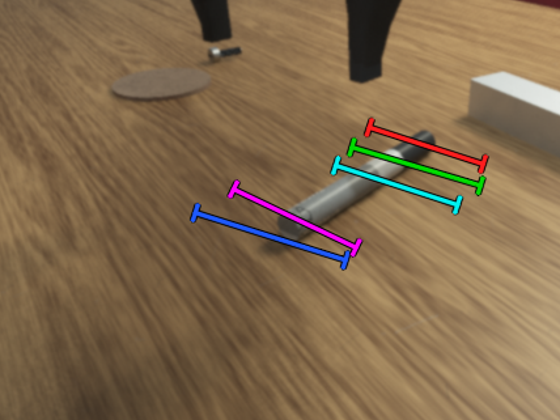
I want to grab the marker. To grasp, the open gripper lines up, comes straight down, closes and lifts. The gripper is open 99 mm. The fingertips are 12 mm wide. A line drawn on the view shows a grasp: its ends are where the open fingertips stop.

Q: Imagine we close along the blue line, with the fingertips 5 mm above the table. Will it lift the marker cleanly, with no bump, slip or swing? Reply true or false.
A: false
